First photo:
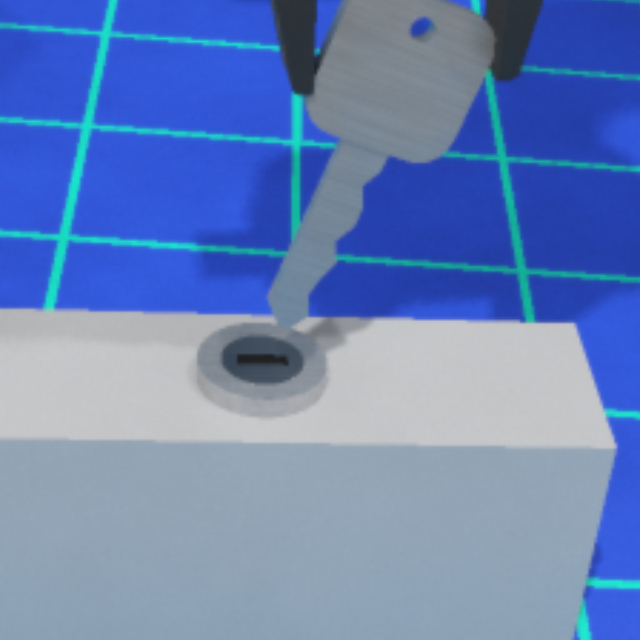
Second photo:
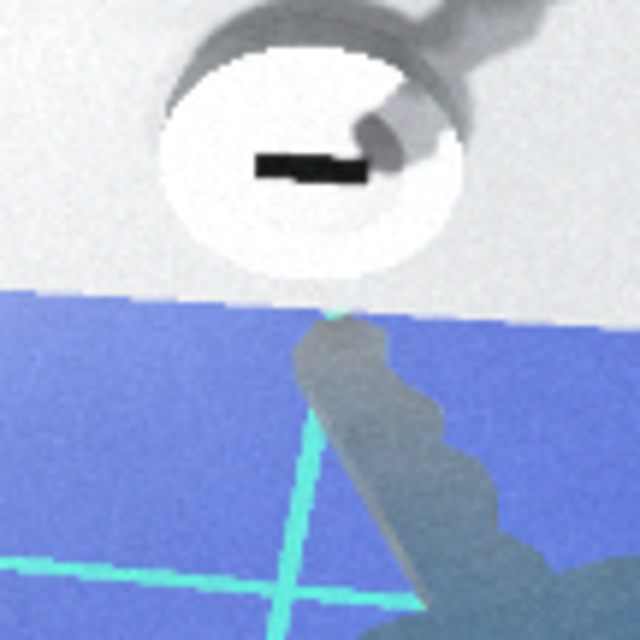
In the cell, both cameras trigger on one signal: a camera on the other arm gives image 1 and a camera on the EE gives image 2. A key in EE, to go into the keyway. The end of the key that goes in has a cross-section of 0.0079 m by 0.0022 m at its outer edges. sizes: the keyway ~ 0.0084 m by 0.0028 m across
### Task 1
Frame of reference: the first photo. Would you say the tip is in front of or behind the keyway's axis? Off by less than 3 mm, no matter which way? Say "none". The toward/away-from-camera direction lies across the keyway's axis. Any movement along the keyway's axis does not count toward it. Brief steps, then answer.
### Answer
The first photo: tip at (282, 323), keyway at (262, 359)
The second photo: tip at (332, 330), keyway at (312, 168)
Let g be the gap along the axis, d the offset away from the first photo's camera, and s the offset to the right in the first photo
s ≈ 2.8 mm
In the first photo it looks 6.2 mm out along the axis: 0.81 g + 0.58 d = 6.2
In the second photo it looks 11.4 mm out along the axis: 0.63 g - 0.77 d + 0.09 s = 11.4
Solving: g = 11.4 mm, d = -5.2 mm
Answer: in front

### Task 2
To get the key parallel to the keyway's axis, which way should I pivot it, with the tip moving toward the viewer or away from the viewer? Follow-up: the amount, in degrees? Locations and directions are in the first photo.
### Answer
away, 12 degrees

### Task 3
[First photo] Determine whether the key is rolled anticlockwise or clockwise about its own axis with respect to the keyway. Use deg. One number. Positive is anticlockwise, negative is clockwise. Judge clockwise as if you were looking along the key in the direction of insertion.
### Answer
+6

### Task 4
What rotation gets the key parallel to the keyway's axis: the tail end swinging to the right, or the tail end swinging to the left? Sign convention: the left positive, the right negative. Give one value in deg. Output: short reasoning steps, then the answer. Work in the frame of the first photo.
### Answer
Tip at (282, 323)
50 mm back along its center line: (412, 43)
If it were straight, that would be at (308, 40)
The difference has a component of 105.7 px to the right
At about 6.74 px/mm, that's 105.7 / 6.74 = 15.7 mm
Its tail end leans asin(15.7 / 50) = 18° that way, so its tip points to the left
Answer: +18
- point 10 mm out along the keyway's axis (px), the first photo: (266, 310)
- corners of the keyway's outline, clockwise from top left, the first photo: (236, 354), (287, 355), (288, 365), (237, 364)
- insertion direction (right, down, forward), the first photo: [-0.10, 0.82, 0.57]
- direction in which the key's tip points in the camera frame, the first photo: [-0.41, 0.85, 0.34]
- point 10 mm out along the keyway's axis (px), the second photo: (306, 257)
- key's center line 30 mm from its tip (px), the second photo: (484, 582)
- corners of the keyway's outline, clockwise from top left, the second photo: (254, 149), (371, 157), (368, 187), (253, 178)
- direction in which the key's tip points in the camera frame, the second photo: [-0.42, -0.50, 0.76]
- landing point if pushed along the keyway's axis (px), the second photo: (337, 227)
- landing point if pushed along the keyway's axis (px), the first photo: (277, 379)

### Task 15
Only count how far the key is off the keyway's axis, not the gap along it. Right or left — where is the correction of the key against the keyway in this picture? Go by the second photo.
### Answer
Left
